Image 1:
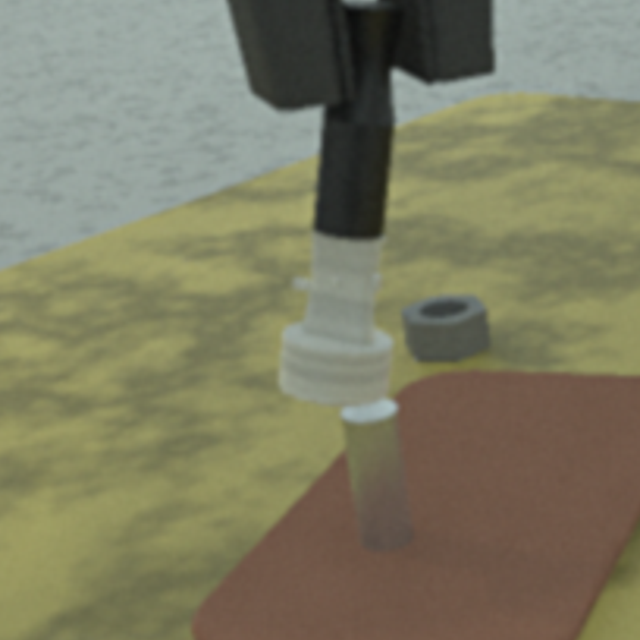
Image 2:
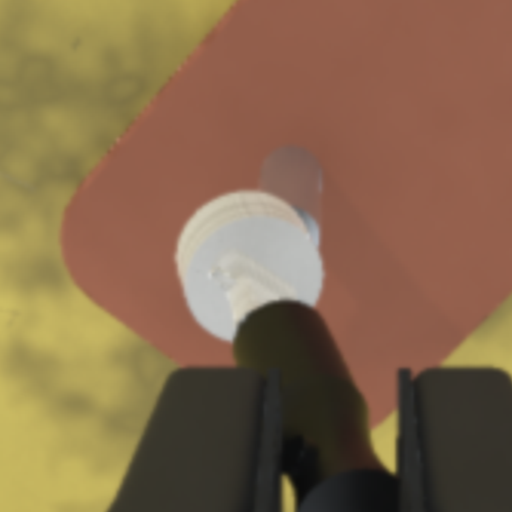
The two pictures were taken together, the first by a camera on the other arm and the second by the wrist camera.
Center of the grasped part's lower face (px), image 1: x=333, y=389
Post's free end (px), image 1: x=369, y=410
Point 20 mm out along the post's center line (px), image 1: x=351, y=284
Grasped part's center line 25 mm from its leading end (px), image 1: x=348, y=224
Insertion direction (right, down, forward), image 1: [0.10, 0.93, 0.36]
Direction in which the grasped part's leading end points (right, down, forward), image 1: [-0.12, 0.95, 0.28]
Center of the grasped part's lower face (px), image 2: x=243, y=252
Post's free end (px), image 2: x=285, y=236
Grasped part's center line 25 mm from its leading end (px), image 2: x=283, y=349
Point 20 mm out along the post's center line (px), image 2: x=279, y=309
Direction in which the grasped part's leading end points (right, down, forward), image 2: [-0.23, -0.34, 0.91]
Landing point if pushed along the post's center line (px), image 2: x=245, y=237
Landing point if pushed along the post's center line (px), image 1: x=337, y=418
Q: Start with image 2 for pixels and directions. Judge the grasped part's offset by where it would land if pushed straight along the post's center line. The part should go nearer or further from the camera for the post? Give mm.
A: Nearer, 1 mm.
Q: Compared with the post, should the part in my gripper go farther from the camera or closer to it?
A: It should go closer to the camera.
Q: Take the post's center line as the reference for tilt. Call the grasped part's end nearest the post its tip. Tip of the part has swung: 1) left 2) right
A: 1
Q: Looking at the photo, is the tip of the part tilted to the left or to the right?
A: To the left.
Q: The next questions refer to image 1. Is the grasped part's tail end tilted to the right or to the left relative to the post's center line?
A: Right
